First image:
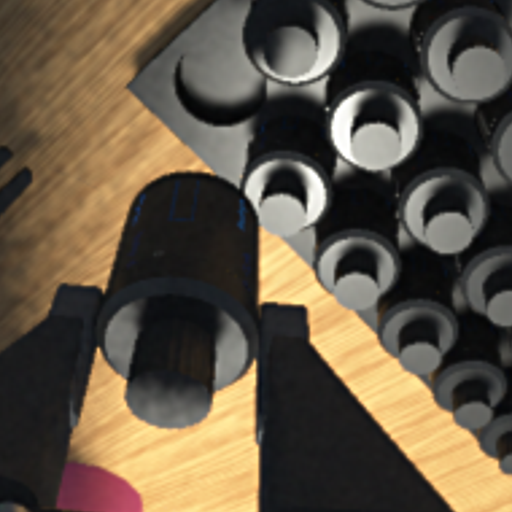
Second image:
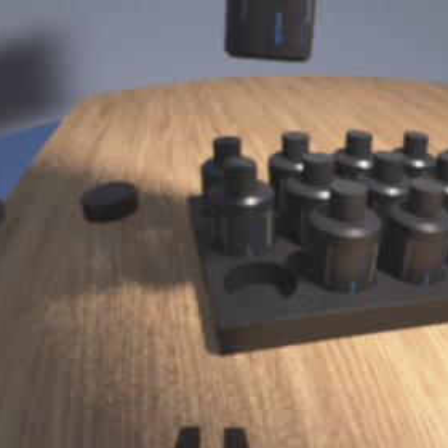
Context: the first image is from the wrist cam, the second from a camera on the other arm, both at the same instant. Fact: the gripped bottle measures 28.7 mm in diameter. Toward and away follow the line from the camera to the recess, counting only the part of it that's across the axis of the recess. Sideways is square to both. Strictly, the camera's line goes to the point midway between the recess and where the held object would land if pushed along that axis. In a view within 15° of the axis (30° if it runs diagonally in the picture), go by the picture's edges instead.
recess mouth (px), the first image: (220, 84)
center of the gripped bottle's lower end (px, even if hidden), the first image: (193, 223)
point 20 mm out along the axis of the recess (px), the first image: (209, 106)
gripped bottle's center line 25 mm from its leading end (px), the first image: (183, 296)
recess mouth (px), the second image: (260, 281)
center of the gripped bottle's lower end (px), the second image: (267, 58)
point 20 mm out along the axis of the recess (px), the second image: (259, 239)
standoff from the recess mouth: 88.2 mm
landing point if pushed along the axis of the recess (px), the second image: (270, 271)
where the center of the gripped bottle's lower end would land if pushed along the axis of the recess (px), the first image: (246, 84)
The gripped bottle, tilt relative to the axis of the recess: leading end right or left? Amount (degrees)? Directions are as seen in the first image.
7° left
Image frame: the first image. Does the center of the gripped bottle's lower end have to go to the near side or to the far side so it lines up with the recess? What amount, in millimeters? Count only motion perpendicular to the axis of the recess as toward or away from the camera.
3.4 mm to the far side
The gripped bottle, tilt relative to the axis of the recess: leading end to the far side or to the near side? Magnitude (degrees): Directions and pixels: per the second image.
5° to the near side
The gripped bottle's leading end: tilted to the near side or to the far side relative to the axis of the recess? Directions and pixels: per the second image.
near side
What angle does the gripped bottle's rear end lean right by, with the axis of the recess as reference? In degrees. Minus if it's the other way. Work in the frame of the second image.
+5
